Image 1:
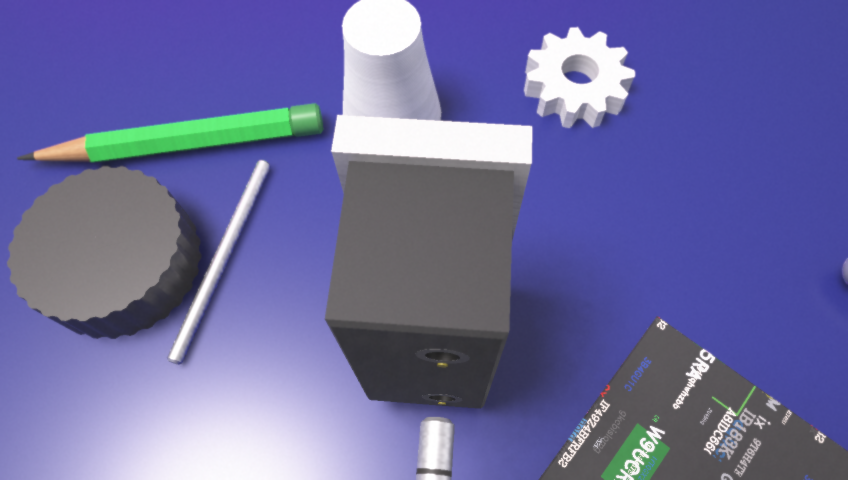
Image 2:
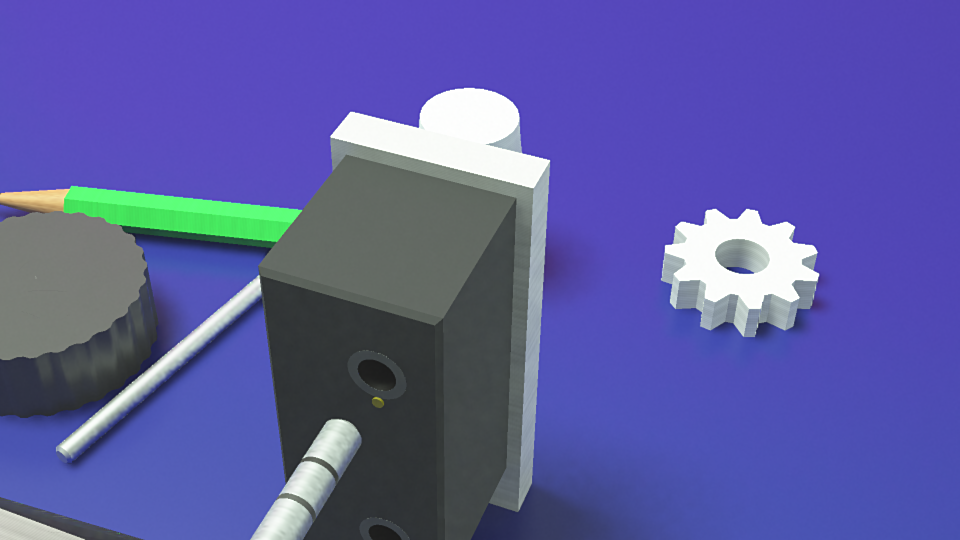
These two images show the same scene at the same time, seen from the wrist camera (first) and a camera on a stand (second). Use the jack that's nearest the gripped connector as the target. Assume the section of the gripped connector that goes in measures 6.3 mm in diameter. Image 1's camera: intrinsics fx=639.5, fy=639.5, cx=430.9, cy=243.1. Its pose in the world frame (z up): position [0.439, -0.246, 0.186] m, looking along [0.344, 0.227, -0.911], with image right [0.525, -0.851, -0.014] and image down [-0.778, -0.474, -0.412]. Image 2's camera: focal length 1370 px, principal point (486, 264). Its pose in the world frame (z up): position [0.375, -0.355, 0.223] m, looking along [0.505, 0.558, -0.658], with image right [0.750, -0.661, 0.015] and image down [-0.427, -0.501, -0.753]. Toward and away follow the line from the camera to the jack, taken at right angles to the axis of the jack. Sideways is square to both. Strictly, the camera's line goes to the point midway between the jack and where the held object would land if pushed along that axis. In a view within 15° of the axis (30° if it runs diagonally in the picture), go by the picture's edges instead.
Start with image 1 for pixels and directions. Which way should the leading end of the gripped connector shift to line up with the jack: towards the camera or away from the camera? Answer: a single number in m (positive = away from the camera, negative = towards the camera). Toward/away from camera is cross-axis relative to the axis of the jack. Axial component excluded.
-0.0012
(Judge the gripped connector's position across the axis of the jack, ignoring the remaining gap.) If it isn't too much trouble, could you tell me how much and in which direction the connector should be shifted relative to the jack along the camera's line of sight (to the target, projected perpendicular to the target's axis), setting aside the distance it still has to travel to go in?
1.2 mm toward the camera
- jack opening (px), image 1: (442, 356)
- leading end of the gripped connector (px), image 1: (438, 418)
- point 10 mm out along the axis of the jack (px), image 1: (438, 409)
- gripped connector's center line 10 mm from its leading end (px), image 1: (433, 476)
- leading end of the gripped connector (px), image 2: (345, 430)
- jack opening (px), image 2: (376, 375)
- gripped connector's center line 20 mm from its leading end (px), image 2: (285, 526)
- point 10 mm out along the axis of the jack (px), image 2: (349, 418)
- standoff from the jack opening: 0.0115 m
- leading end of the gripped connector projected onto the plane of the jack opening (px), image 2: (377, 380)
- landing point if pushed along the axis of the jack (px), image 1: (442, 357)
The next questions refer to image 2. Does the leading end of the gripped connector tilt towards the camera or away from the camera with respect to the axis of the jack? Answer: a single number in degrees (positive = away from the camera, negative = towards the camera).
0
